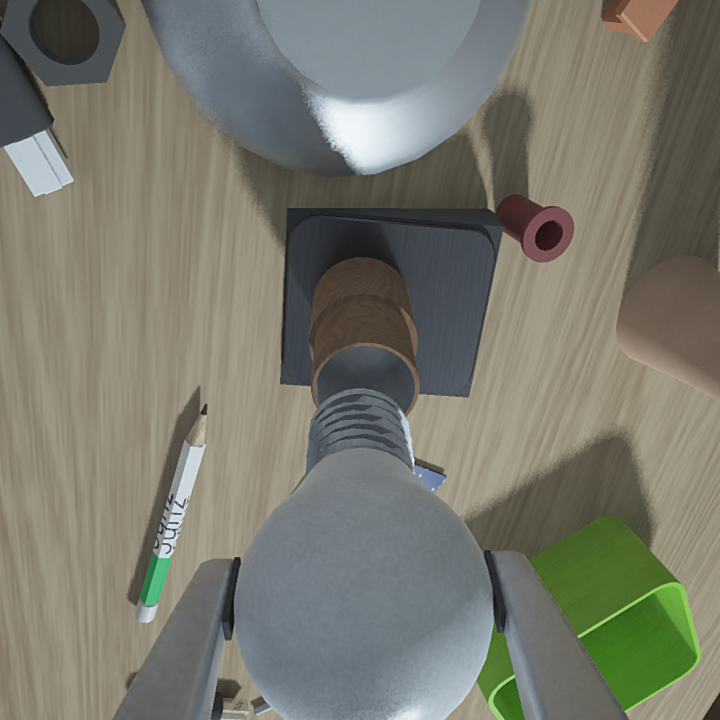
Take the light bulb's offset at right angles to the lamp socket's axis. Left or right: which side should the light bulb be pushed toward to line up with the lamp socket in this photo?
right

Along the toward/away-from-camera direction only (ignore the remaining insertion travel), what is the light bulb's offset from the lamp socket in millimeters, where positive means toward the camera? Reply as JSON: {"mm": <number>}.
{"mm": -2.8}

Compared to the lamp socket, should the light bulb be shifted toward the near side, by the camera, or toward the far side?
Toward the near side, 2.8 mm.

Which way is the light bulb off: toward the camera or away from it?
Away from the camera, 2.8 mm.
